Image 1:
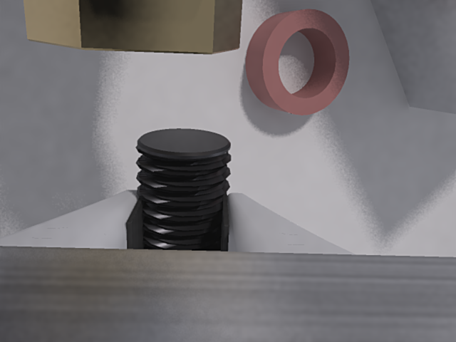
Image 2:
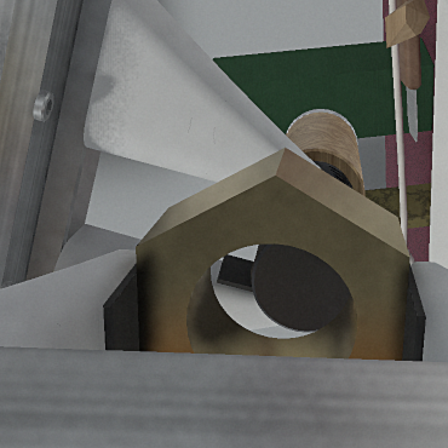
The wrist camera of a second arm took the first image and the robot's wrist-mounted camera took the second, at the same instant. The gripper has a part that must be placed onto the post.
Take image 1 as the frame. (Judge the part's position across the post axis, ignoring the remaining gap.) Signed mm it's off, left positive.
8.4 mm
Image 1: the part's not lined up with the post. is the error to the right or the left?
to the left
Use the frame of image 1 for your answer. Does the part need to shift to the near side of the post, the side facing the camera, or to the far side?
far
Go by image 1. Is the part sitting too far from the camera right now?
No
